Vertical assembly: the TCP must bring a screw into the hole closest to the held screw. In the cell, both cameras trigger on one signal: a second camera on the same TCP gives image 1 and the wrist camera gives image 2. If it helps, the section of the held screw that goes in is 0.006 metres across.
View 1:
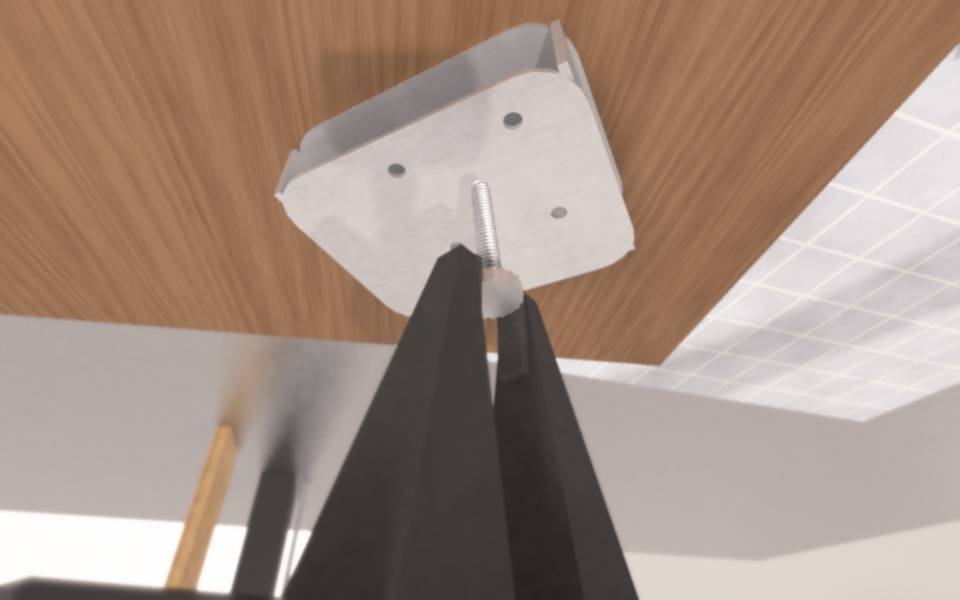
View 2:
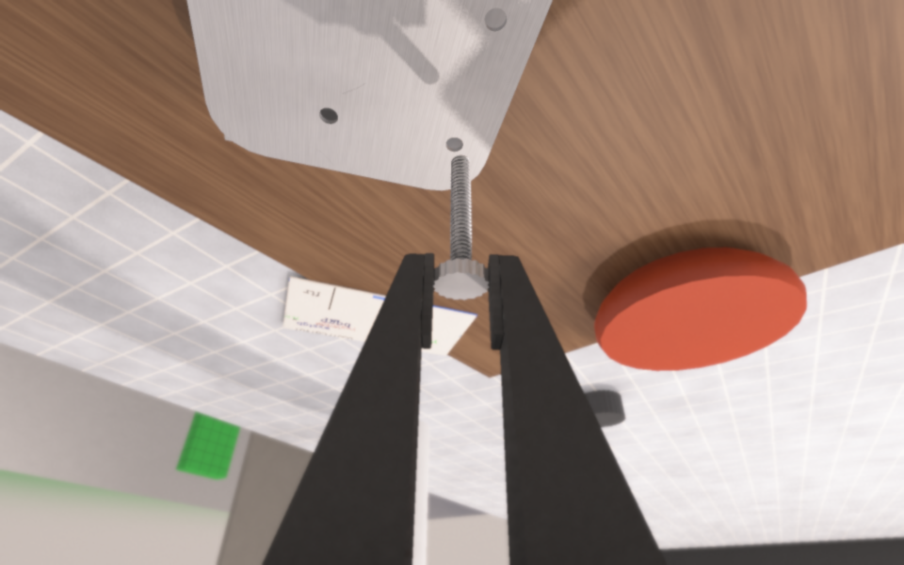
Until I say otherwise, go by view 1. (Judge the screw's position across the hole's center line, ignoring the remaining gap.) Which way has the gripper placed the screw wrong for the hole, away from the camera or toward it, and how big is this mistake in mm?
Away from the camera, 6 mm.
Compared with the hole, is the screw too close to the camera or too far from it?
Too far
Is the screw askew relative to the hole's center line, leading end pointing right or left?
left
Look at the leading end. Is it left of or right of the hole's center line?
left
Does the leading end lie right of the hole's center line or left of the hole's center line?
left
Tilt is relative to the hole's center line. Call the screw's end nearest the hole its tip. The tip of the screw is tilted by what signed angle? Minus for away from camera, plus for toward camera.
-4°
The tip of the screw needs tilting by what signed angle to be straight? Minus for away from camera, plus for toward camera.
+4°
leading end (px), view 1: (480, 187)
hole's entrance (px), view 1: (512, 121)
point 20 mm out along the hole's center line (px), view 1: (515, 162)
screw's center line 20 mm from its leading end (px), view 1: (485, 233)
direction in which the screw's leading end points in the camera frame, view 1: [-0.07, -0.76, 0.64]
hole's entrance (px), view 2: (454, 144)
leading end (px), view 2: (460, 161)
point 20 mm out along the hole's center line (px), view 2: (454, 183)
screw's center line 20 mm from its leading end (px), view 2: (460, 213)
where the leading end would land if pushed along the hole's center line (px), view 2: (460, 115)
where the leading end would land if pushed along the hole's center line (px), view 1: (480, 138)
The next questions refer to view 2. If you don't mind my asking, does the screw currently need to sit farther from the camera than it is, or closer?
farther
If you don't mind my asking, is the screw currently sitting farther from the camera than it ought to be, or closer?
closer
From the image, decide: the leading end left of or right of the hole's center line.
right
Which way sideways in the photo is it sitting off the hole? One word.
right
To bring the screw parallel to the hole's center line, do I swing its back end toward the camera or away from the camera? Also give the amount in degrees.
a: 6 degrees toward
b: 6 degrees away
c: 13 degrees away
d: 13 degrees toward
a
